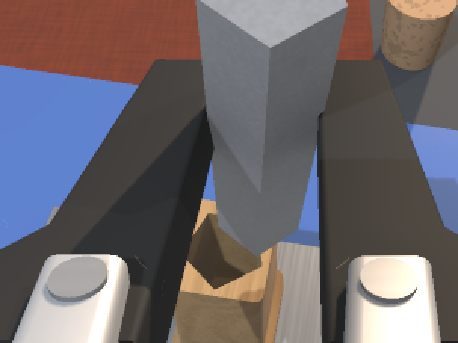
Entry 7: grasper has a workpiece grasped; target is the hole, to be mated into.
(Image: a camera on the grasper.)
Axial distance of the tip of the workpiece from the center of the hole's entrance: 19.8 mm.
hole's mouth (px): (224, 247)
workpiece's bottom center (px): (259, 214)
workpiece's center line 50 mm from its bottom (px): (266, 84)
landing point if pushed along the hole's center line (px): (259, 262)
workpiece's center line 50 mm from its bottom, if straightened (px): (258, 28)
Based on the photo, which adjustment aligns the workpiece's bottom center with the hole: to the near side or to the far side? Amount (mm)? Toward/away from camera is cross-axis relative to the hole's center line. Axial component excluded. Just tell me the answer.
far side, 3.9 mm
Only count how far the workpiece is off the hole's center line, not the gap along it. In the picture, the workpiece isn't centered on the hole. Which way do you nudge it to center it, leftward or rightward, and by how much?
Leftward, 7.1 mm
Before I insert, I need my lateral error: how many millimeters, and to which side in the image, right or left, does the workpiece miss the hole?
7.1 mm, right
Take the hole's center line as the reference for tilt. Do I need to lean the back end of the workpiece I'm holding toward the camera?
No.
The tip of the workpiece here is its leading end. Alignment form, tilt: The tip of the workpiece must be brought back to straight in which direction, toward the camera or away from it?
The tip must be brought back 11° toward the camera.
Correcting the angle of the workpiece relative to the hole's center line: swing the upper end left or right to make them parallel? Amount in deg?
left, 1 deg
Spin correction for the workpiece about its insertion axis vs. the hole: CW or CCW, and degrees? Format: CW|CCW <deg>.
CW 8
